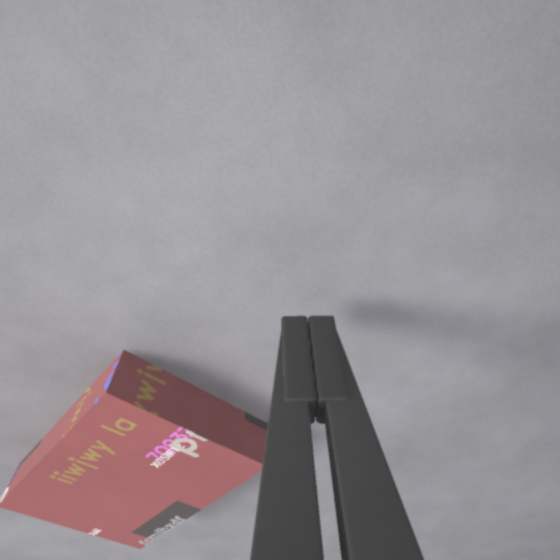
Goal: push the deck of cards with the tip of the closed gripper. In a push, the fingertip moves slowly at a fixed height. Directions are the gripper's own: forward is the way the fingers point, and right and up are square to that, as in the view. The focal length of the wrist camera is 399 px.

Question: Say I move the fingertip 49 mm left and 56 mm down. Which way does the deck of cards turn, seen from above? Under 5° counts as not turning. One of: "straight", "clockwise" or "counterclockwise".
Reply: straight

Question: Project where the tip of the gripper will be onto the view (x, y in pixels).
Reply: (174, 438)

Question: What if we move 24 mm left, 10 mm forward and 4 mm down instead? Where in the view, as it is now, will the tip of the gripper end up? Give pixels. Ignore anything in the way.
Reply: (232, 317)

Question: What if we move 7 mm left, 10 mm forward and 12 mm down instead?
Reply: (284, 334)
